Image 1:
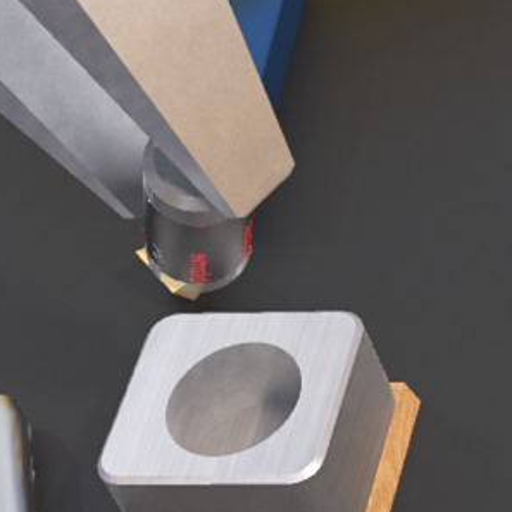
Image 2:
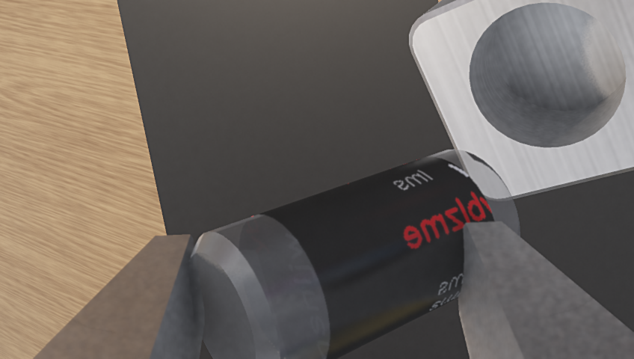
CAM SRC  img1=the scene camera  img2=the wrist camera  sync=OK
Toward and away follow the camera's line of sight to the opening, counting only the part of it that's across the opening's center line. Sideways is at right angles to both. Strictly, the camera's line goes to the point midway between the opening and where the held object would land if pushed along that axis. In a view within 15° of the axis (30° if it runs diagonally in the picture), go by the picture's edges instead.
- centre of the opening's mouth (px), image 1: [233, 398]
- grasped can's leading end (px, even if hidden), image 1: [198, 248]
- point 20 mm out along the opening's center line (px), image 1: [203, 341]
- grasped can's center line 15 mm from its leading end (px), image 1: [199, 219]
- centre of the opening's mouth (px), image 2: [543, 78]
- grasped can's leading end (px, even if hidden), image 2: [474, 211]
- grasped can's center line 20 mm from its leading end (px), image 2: [376, 252]
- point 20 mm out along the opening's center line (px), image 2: [522, 114]
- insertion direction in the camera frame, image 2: [0.44, -0.43, 0.79]
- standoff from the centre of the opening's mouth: 43.2 mm
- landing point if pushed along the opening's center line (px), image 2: [530, 112]
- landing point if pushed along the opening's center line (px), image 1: [263, 375]
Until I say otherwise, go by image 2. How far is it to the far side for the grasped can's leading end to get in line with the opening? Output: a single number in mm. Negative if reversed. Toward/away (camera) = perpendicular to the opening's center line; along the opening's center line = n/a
-7.7
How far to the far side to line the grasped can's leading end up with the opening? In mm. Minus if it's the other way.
-7.7
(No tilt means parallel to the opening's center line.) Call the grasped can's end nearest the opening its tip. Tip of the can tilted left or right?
Right
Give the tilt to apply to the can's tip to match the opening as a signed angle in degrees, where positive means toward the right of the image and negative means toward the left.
-26°
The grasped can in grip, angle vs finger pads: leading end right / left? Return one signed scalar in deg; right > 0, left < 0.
54
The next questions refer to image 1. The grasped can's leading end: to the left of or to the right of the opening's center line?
right
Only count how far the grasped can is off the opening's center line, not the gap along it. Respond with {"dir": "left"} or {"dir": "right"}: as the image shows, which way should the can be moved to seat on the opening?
{"dir": "left"}
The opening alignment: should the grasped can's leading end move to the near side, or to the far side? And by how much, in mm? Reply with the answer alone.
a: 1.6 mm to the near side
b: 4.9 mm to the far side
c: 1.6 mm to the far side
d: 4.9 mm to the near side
a
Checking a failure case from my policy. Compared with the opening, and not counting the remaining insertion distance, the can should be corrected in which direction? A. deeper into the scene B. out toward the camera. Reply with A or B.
B
